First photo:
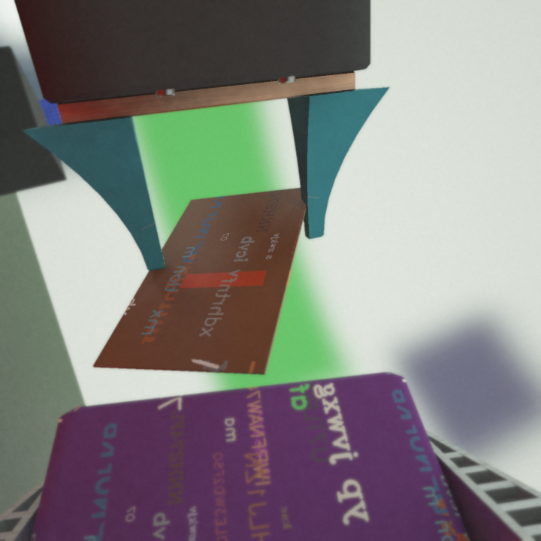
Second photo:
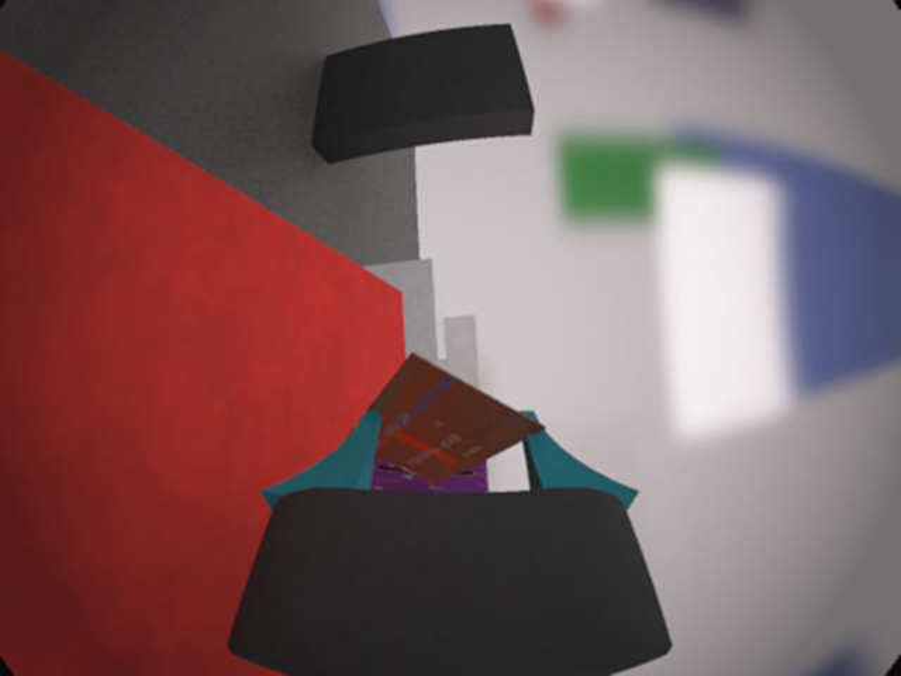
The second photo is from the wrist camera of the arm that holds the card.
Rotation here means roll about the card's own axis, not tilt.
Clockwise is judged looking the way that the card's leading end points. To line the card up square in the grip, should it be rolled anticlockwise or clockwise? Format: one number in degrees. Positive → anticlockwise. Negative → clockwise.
16

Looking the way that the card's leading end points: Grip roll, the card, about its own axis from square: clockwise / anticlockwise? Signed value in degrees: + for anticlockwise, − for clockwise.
-16

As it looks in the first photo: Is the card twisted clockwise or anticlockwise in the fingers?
Anticlockwise
